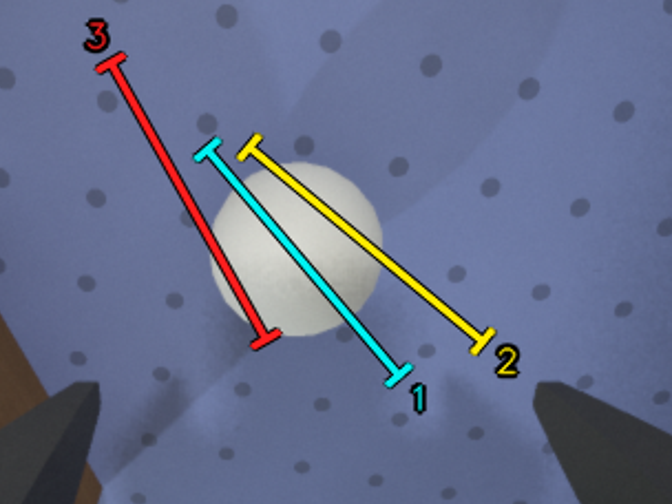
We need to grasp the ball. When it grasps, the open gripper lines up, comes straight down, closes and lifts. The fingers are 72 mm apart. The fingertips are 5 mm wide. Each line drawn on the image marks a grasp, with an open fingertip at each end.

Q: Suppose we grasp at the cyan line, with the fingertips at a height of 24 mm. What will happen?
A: It's held firmly, and lifts cleanly.
